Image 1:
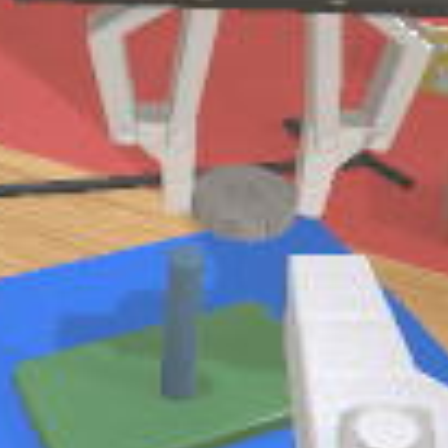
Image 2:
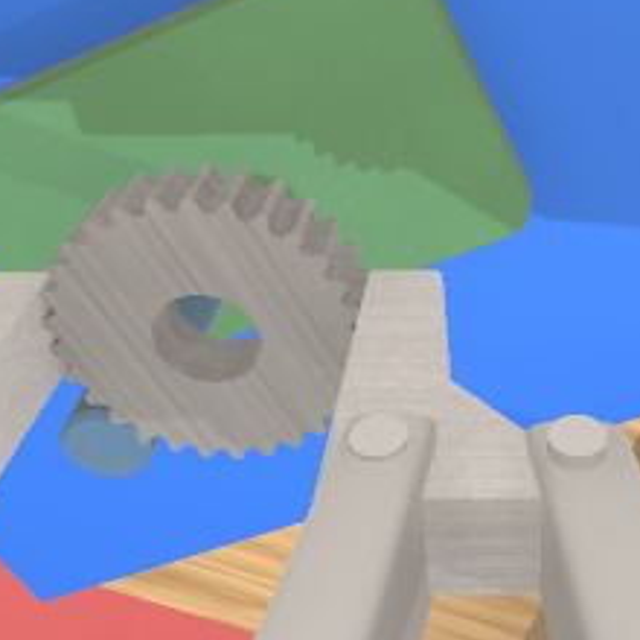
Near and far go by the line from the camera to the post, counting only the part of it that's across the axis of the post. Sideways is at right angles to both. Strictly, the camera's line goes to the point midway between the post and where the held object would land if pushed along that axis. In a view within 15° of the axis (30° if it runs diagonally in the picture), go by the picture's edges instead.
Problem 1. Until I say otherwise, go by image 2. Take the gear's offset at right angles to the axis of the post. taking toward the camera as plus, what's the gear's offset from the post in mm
+27.8 mm
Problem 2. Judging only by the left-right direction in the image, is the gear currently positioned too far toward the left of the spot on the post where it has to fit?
No
